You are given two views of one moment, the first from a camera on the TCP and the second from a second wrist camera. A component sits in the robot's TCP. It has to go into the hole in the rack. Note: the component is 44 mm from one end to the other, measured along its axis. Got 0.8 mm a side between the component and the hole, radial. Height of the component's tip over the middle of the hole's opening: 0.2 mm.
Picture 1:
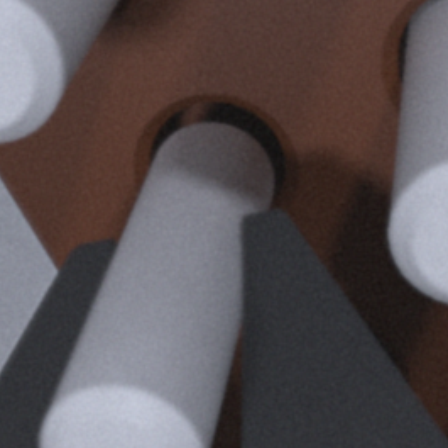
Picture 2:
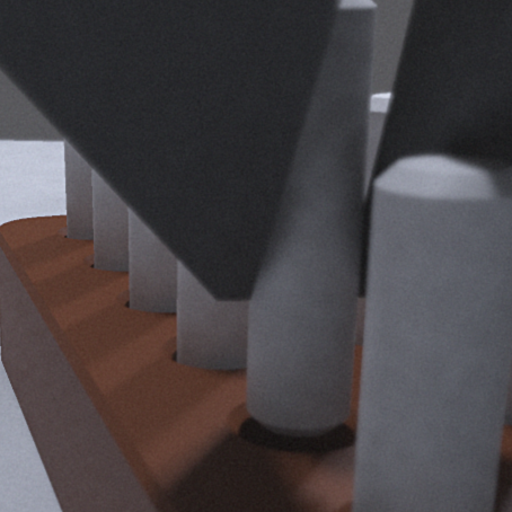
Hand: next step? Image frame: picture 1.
It's lined up and straight, so guide it straight in.
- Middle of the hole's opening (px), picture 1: (215, 171)
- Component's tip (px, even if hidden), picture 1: (215, 172)
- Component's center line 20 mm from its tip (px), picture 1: (178, 284)
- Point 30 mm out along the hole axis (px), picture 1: (155, 352)
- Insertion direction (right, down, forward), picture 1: [0.22, -0.53, 0.82]
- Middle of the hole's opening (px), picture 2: (296, 422)
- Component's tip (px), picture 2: (297, 420)
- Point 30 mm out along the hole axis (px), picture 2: (309, 142)
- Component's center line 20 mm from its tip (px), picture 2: (305, 240)
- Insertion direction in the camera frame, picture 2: [0.03, 0.95, 0.32]
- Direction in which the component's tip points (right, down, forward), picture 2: [0.03, 0.95, 0.32]
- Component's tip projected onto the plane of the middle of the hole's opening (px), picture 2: (297, 422)
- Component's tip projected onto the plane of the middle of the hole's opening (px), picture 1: (215, 171)

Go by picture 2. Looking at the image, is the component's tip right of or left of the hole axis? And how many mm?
0.0 mm
